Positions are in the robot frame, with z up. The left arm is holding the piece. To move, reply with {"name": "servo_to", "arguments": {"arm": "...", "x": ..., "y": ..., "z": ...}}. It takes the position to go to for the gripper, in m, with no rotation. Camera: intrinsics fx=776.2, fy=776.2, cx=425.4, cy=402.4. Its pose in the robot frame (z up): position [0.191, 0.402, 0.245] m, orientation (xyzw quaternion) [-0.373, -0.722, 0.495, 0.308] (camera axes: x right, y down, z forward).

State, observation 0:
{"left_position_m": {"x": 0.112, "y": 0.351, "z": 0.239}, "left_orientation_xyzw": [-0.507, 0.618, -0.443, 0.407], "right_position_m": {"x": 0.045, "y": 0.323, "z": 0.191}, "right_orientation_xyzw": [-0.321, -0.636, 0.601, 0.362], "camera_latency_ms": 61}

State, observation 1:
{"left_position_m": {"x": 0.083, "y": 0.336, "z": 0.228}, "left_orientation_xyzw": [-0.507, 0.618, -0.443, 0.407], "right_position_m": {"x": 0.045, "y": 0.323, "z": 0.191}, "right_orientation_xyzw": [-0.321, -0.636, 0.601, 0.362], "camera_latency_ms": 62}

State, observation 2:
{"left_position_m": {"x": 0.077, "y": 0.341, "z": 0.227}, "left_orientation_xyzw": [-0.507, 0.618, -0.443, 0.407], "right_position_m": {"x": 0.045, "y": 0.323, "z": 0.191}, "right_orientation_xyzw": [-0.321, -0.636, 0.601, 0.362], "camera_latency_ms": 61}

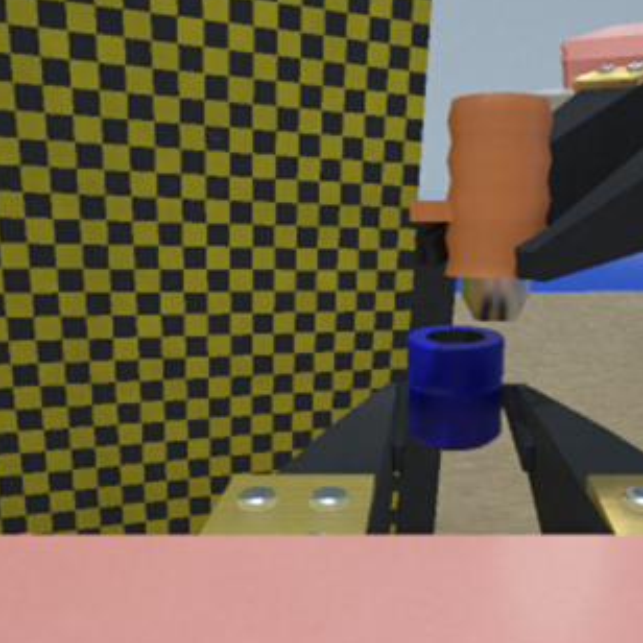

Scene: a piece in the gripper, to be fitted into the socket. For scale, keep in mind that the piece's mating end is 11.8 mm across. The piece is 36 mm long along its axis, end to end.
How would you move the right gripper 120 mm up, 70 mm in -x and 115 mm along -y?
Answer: {"name": "servo_to", "arguments": {"arm": "right", "x": -0.025, "y": 0.208, "z": 0.311}}
